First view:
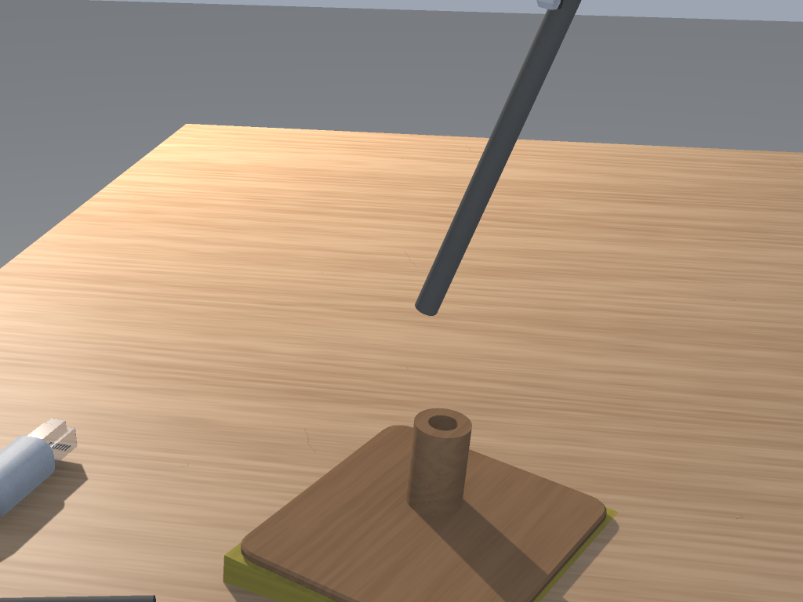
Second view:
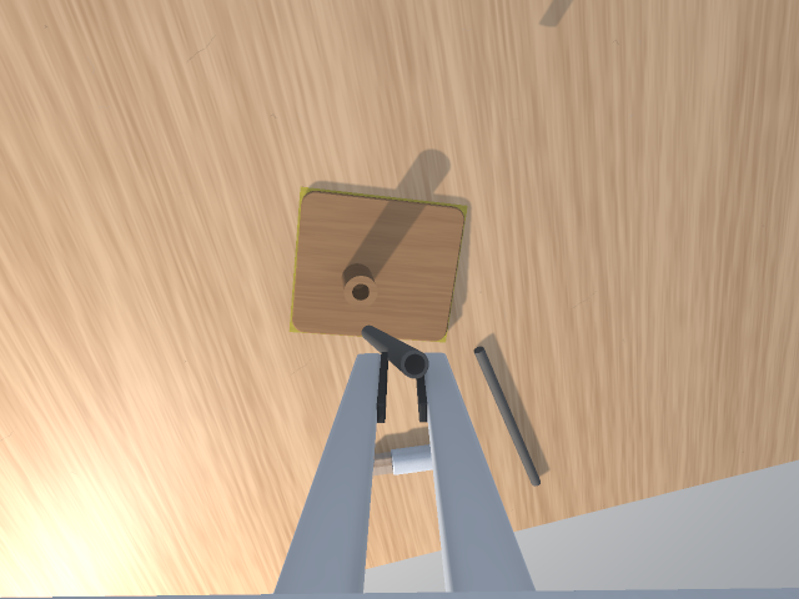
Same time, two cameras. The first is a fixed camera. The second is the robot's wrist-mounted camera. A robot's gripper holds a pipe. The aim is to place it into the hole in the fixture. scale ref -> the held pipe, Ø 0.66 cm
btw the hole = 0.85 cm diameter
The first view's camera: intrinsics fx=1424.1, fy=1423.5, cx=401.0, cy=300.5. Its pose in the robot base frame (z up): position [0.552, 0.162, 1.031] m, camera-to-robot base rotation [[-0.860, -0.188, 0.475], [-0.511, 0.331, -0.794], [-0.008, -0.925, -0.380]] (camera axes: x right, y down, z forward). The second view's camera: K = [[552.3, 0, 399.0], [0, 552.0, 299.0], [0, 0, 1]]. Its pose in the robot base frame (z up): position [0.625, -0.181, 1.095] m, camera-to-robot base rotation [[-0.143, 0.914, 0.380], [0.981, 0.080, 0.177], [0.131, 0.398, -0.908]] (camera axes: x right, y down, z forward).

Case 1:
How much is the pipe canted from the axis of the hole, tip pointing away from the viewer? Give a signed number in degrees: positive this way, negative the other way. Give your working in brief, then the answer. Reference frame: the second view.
Tip at [369, 332]
50 mm back along its center line: [382, 341]
If it were straight, that would be at [382, 382]
The difference has a component of 36.9 px toward the viewer
At about 2.63 px/mm, that's 36.9 / 2.63 = 14.0 mm
Its tail end leans asin(14.0 / 50) = 16° that way, so its tip points away from the viewer
Answer: 16

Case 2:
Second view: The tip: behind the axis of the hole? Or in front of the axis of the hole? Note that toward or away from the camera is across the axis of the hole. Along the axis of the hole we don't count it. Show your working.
The second view: tip at [369, 332], hole at [360, 292]
The first view: tip at [426, 308], hole at [443, 422]
Let g be the gap along the axis, d the offset away from the second view's camera, and s the offset to the right in the second view
s ≈ -1.4 mm
In the second view it looks 18.0 mm out along the axis: 0.29 g + 0.96 d + 0.01 s = 18.0
In the first view it looks 30.5 mm out along the axis: 0.86 g + 0.04 d - 0.5 s = 30.5
Solving: g = 34.3 mm, d = 8.4 mm
Answer: behind
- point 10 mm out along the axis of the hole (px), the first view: [446, 392]
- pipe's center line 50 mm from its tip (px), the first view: [495, 155]
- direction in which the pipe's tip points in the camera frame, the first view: [-0.35, 0.79, 0.51]
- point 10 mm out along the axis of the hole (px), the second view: [362, 298]
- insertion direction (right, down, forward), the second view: [-0.15, -0.29, 0.95]
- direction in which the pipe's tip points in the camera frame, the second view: [-0.14, 0.00, 0.99]
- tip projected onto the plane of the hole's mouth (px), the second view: [362, 308]
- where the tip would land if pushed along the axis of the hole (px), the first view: [414, 415]

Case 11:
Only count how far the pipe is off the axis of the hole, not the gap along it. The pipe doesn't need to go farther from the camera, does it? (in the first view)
No, it doesn't.

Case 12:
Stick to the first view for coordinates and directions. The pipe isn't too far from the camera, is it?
Yes, it is.
